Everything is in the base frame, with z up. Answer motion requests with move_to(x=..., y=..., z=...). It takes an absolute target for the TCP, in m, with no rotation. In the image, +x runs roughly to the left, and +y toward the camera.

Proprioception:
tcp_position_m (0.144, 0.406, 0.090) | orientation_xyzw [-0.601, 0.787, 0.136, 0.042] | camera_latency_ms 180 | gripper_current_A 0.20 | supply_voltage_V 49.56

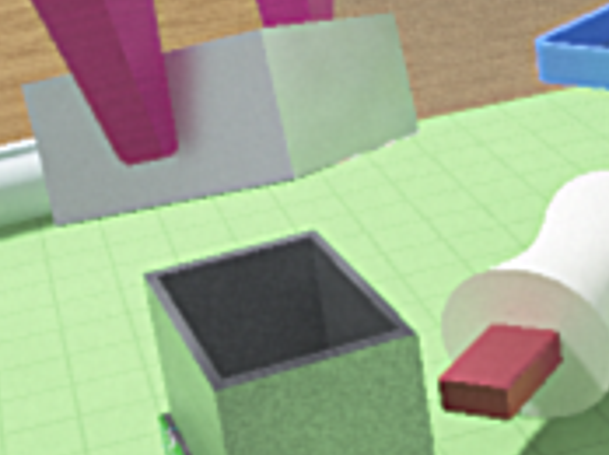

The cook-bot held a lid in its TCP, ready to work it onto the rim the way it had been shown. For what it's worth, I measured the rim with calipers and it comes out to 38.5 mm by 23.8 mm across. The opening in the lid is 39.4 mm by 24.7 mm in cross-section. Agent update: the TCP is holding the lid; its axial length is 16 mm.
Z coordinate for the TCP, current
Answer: 0.090

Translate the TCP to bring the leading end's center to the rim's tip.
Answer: move_to(x=0.144, y=0.410, z=0.076)
